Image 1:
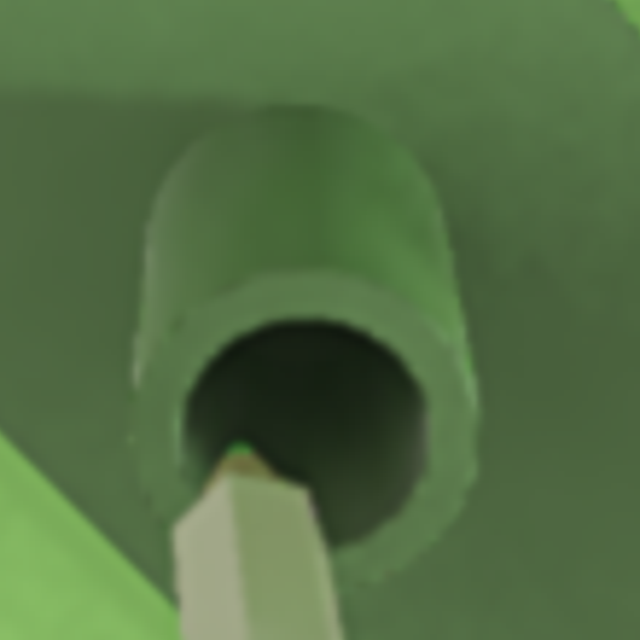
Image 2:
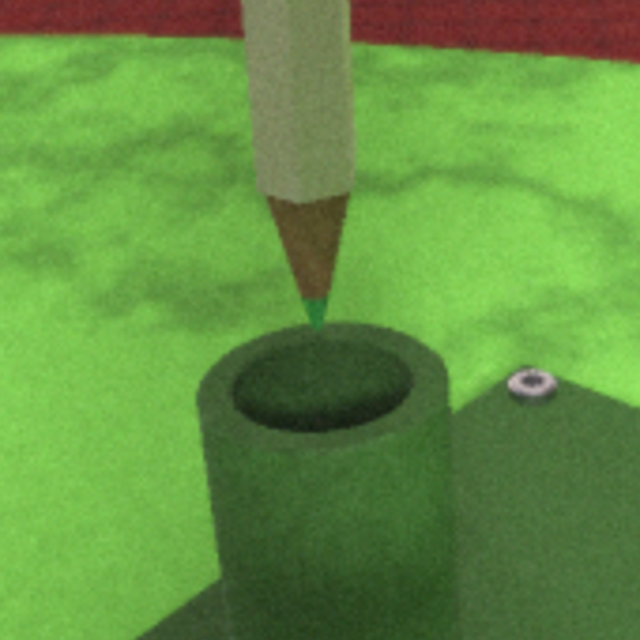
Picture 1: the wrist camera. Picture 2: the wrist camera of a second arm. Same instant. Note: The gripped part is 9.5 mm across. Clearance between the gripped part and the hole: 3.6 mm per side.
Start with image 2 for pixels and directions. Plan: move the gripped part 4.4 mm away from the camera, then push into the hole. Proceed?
Not yet. That move goes the wrong way. Swing the gripped part's tail end 3° away from the camera, pivoting on its leading end. Shift the gripped part 4.4 mm toward the camera. Then guide it straight in.
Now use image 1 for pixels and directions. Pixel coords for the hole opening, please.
[305, 438]
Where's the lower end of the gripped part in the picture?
[238, 452]
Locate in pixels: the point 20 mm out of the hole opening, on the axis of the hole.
[310, 557]
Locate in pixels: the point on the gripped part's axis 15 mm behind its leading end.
[250, 538]
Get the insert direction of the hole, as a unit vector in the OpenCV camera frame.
[-0.07, -0.45, 0.89]
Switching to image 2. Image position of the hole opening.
[322, 381]
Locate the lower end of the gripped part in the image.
[317, 327]
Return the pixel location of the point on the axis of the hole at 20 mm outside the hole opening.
[304, 186]
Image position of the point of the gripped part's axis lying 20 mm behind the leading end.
[304, 136]
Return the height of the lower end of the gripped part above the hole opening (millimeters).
3.3 mm
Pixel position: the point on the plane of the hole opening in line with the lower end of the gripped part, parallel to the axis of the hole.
[319, 357]
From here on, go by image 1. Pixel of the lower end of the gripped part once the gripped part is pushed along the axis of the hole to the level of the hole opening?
[238, 433]
